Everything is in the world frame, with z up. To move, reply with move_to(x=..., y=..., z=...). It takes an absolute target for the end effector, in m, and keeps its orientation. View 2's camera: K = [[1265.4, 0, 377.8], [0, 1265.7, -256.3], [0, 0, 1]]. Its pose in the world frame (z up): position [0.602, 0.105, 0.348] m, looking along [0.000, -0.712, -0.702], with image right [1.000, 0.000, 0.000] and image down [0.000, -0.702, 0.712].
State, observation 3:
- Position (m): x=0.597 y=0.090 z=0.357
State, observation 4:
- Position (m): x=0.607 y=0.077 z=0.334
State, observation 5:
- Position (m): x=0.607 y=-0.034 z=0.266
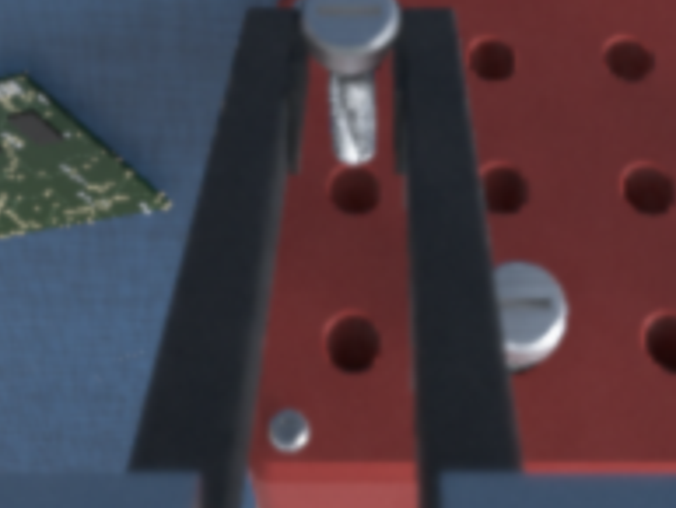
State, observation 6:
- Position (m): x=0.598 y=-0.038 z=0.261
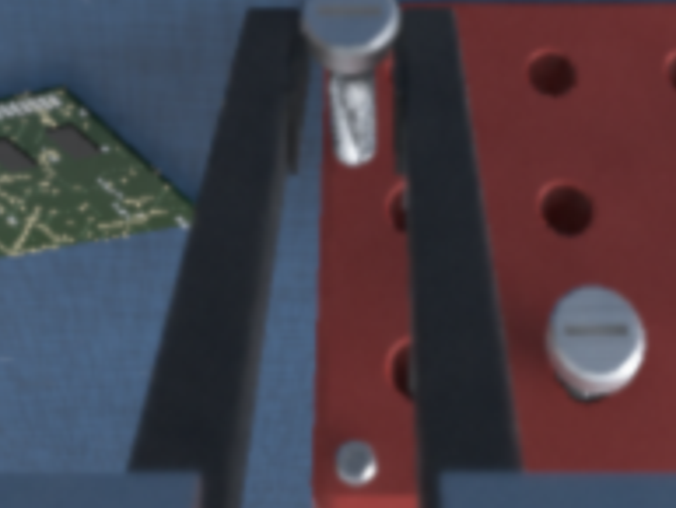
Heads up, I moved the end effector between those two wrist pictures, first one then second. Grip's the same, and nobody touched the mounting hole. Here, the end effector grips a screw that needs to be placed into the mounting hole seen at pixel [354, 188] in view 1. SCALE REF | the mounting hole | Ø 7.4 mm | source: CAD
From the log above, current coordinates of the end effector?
x=0.598 y=-0.038 z=0.261
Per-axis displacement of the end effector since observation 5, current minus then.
x=-0.009 y=-0.004 z=-0.005
